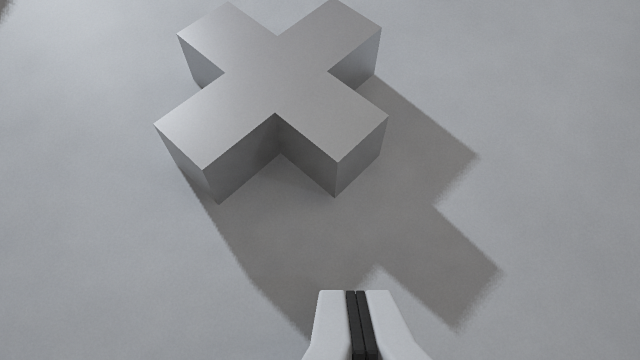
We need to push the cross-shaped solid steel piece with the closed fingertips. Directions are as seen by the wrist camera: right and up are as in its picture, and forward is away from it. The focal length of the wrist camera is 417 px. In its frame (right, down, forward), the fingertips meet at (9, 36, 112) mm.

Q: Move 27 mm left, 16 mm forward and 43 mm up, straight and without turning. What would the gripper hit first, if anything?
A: The cross-shaped solid steel piece

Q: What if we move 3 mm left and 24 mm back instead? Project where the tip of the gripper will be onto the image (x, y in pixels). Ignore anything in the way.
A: (349, 349)

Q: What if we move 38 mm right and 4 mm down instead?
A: (497, 326)
